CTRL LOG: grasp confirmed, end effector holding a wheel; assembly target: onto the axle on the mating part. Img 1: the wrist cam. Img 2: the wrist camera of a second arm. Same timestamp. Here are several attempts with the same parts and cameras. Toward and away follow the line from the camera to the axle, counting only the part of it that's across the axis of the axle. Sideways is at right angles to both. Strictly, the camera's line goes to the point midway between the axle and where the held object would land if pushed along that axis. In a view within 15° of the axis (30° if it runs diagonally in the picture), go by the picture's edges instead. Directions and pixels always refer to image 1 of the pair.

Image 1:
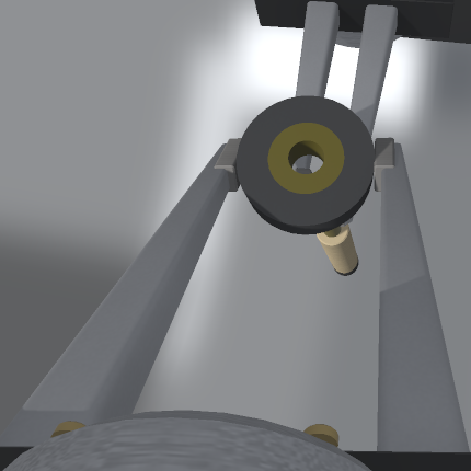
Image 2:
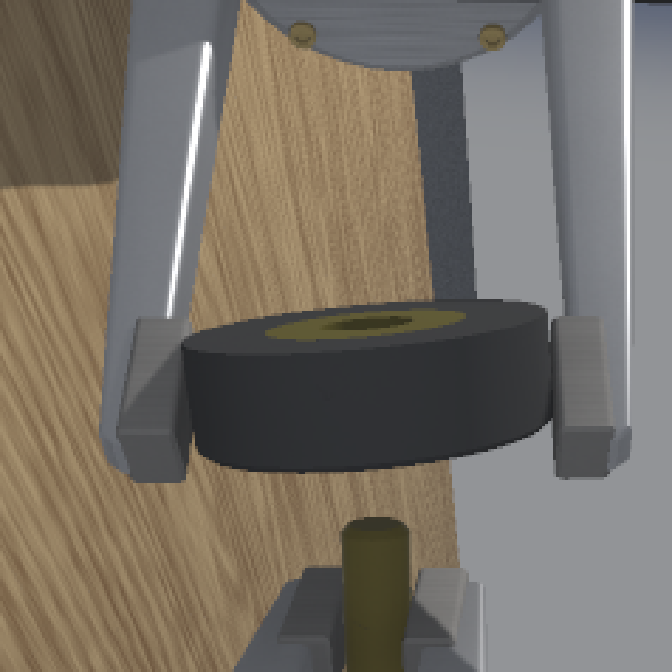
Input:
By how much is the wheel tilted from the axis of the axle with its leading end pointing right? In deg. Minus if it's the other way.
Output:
-3.9
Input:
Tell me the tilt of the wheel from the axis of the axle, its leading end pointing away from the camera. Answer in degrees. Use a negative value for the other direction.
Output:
+2.3
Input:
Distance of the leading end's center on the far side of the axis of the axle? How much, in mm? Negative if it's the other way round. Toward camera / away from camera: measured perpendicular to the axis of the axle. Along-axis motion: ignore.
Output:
+1.5
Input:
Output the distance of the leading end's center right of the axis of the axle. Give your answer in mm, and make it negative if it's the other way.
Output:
-0.1
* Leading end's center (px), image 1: x=308, y=170
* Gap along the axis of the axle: 12.1 mm

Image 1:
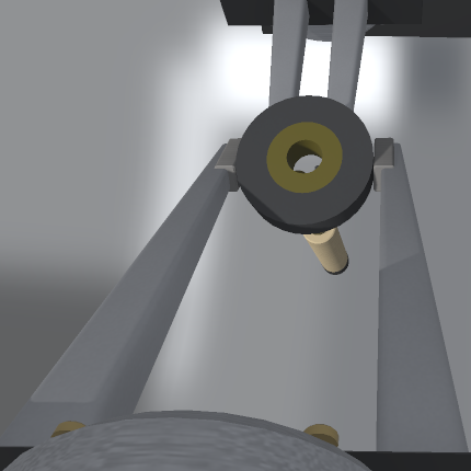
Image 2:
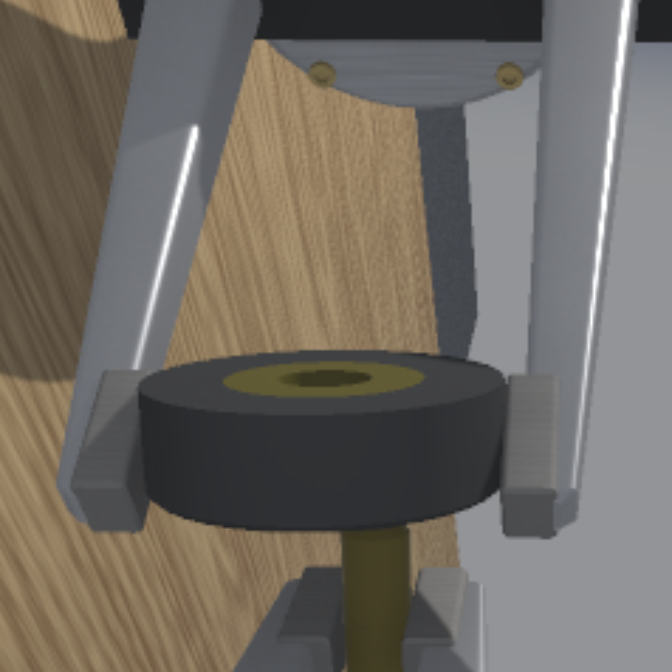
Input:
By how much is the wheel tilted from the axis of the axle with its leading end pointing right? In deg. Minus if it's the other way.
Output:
-0.2
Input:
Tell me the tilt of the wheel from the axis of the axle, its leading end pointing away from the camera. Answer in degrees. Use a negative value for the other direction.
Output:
-0.2
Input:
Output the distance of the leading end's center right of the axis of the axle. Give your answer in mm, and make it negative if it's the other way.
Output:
+5.6
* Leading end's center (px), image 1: x=310, y=170
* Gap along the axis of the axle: 5.5 mm

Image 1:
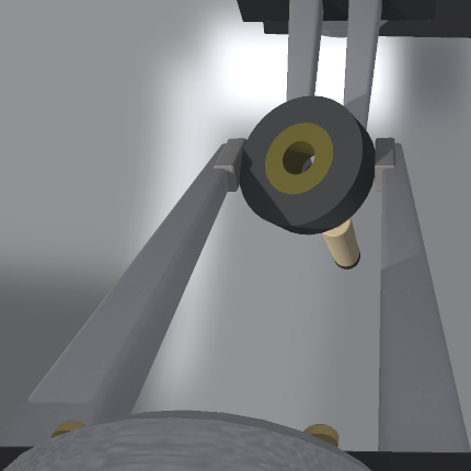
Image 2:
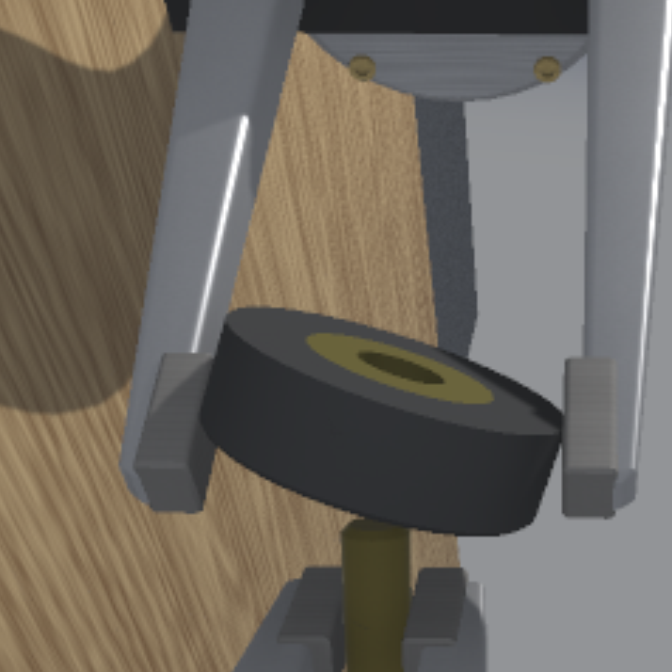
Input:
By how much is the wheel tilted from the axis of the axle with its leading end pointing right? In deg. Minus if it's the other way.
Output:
+17.0
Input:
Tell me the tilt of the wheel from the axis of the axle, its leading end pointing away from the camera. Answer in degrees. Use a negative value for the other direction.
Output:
-6.9
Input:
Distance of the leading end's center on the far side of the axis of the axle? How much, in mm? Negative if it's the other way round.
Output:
-1.9
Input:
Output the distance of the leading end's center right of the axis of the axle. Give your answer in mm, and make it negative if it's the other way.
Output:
0.0
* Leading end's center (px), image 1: x=316, y=170
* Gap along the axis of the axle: 6.9 mm

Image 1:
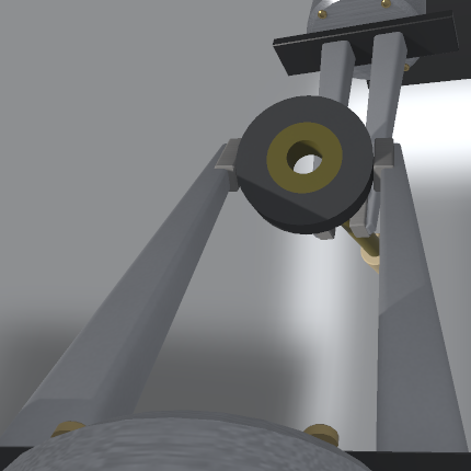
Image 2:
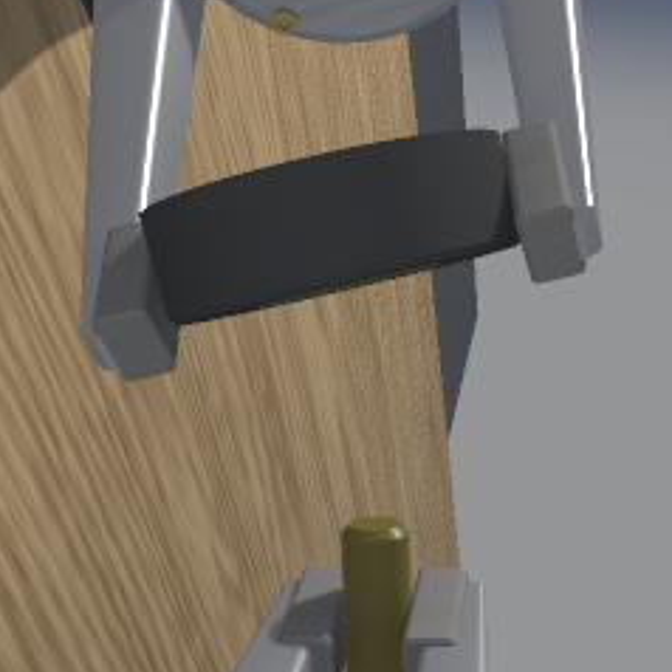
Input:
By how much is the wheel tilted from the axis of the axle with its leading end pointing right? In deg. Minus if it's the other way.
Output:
-13.8
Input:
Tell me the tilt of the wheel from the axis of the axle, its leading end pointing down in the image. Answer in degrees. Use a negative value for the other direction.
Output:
-5.5
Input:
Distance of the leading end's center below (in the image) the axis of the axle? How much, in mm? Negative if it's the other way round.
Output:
+1.1
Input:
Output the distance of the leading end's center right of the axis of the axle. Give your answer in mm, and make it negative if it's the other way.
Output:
+2.3
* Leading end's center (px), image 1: x=310, y=170
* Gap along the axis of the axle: 29.6 mm

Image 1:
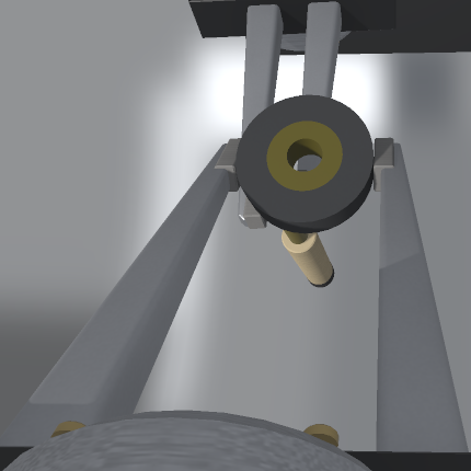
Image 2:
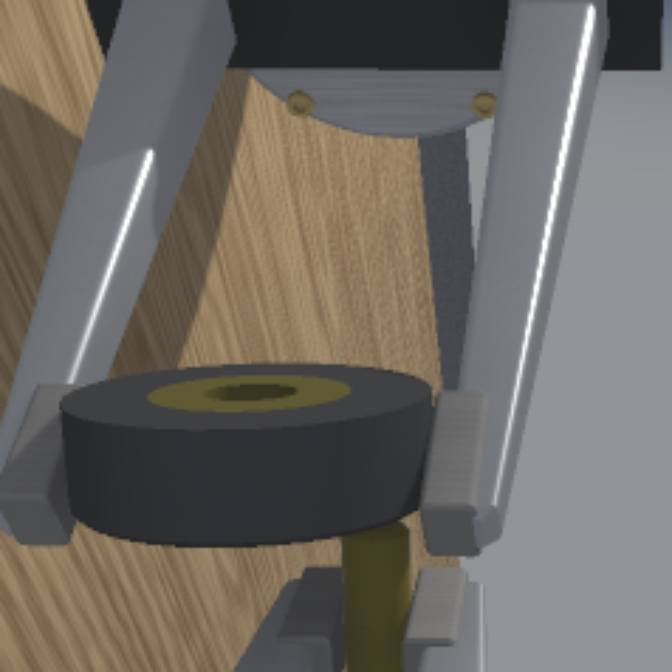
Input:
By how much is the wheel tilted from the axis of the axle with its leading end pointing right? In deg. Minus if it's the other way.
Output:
-0.4
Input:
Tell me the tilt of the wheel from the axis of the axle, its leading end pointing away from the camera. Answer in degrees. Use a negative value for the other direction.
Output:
+0.3
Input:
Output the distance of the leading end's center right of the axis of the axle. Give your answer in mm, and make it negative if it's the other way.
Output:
+14.1
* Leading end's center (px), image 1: x=309, y=170
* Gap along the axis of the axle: 4.0 mm
